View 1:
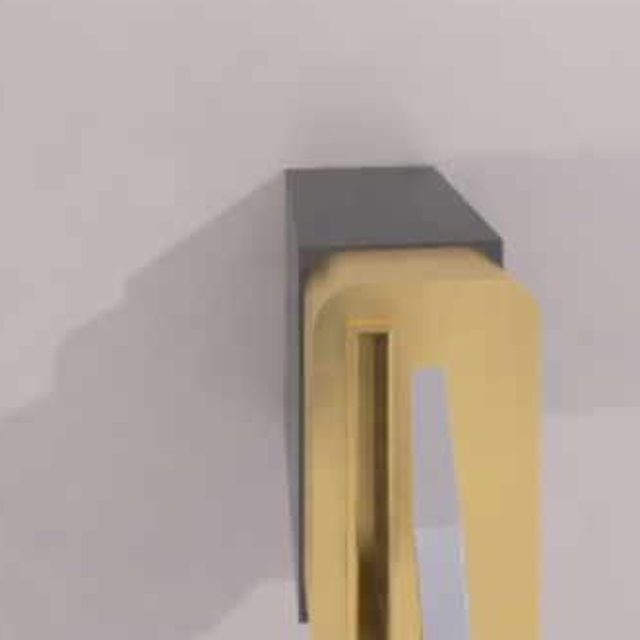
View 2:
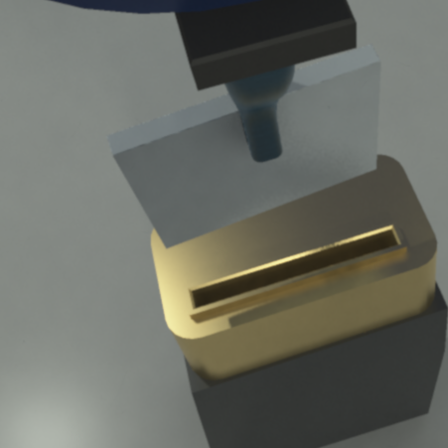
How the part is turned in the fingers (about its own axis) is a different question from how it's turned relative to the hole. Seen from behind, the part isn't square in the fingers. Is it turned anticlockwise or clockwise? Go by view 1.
anticlockwise
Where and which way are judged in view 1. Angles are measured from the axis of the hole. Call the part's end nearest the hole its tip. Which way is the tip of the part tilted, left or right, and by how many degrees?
Right, 10 degrees
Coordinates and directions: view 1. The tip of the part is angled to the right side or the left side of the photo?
It is angled to the right side.
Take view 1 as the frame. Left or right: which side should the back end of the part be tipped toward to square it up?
Right
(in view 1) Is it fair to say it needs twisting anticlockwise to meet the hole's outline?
No
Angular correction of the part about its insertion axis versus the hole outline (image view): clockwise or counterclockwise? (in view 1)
clockwise
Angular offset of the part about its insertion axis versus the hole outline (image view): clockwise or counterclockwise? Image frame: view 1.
counterclockwise
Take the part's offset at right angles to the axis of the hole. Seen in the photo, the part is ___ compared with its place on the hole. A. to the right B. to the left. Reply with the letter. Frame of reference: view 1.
A
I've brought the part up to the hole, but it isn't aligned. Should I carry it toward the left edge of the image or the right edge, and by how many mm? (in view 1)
The left edge, 9.2 mm
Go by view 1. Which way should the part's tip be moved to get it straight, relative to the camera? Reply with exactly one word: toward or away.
toward
